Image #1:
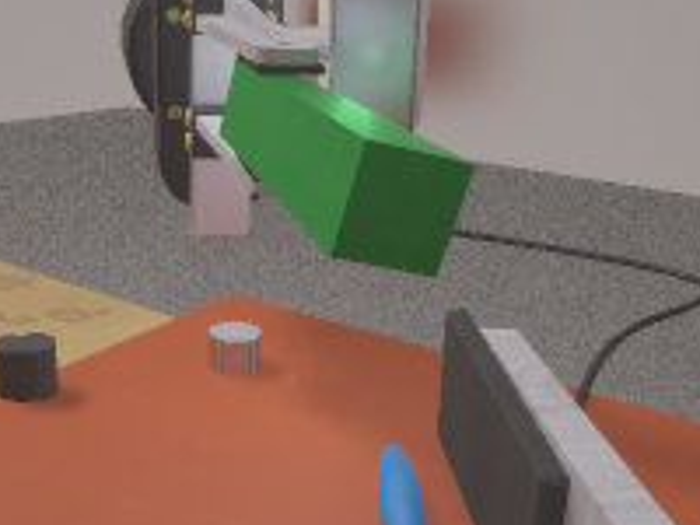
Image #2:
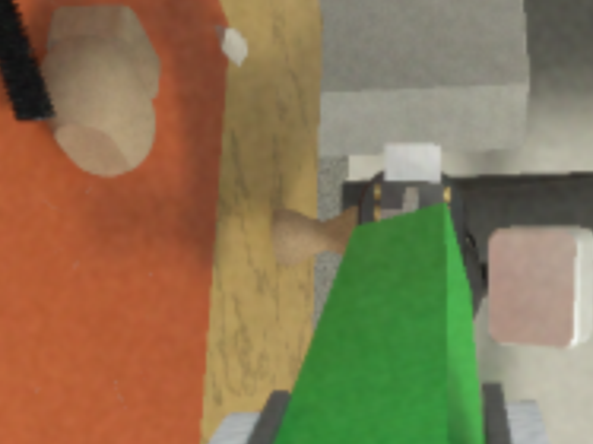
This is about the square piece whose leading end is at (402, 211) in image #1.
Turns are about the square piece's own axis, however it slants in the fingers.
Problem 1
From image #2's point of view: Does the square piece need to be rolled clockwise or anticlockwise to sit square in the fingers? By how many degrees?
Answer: 12.8° clockwise
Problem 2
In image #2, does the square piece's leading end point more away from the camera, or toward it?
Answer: Away
